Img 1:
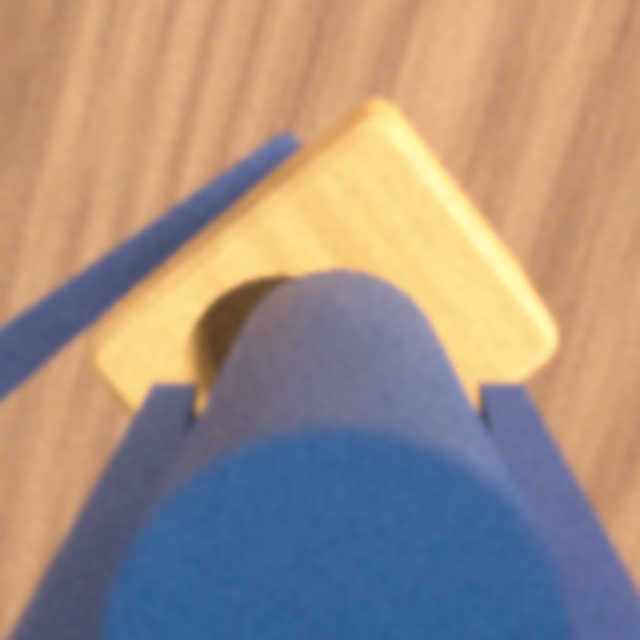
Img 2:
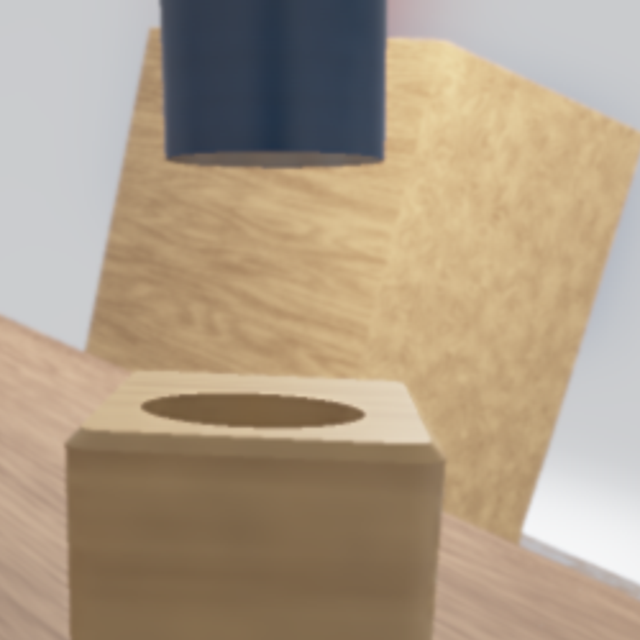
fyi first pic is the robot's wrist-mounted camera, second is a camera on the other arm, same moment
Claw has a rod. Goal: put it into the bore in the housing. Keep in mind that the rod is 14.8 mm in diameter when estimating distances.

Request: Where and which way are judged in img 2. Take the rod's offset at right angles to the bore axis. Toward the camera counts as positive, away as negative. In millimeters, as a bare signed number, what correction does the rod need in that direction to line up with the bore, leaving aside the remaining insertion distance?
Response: 5.2
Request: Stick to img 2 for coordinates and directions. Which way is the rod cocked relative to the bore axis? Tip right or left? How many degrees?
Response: 2° right
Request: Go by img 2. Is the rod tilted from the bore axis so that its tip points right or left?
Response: Right
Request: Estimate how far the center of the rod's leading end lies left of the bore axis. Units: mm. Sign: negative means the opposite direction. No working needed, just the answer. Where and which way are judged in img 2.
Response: -1.0
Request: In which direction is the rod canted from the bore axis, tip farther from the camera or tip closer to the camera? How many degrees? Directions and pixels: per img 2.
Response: 3° closer
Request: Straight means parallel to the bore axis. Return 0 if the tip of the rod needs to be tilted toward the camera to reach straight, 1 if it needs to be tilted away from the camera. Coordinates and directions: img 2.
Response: 1
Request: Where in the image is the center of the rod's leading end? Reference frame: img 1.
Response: (338, 374)
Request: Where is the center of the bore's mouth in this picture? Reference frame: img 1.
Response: (280, 372)
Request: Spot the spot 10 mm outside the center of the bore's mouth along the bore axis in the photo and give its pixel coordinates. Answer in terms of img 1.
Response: (275, 395)
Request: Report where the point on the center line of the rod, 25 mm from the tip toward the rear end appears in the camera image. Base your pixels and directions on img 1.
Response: (338, 423)
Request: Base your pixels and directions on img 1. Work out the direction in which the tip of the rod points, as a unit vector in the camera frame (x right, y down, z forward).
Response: [-0.05, -0.13, 0.99]
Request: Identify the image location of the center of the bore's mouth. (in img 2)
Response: (253, 409)
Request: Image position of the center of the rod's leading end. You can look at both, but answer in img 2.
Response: (275, 160)
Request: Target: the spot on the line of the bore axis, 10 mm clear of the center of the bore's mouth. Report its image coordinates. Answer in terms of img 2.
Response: (257, 254)
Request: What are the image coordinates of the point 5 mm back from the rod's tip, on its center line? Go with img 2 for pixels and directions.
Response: (274, 79)
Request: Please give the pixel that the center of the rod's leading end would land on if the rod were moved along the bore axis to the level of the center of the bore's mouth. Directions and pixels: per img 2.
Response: (268, 398)
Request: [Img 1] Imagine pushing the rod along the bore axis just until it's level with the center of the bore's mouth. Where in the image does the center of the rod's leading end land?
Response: (340, 339)
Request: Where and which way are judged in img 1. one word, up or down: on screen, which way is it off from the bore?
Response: up
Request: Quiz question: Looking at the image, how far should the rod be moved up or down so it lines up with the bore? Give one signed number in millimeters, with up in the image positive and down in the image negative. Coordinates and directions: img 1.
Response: -2.6 mm
